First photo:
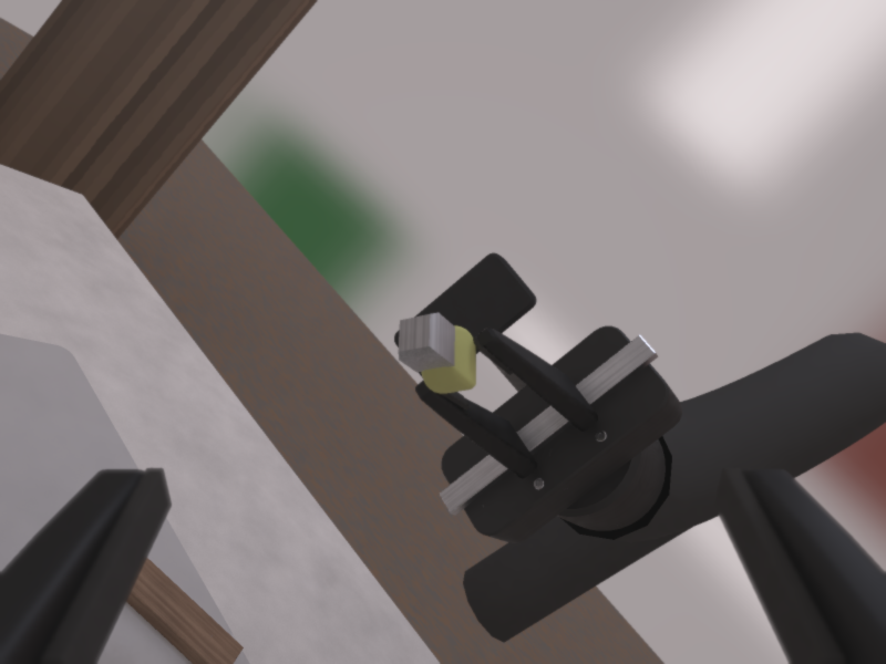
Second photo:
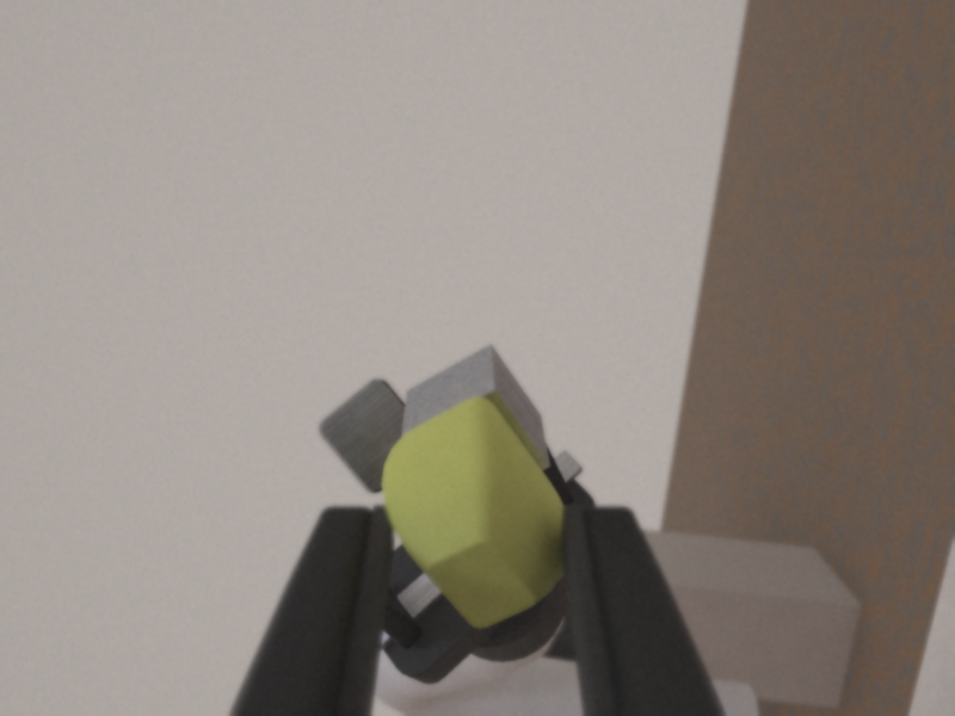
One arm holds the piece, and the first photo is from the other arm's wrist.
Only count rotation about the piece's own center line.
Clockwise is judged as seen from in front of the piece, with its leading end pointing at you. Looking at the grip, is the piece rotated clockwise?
yes
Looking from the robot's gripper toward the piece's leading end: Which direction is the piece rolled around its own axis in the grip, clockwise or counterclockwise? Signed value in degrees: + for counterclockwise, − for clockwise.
32
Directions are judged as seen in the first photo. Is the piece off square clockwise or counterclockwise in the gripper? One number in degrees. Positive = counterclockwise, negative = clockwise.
-32
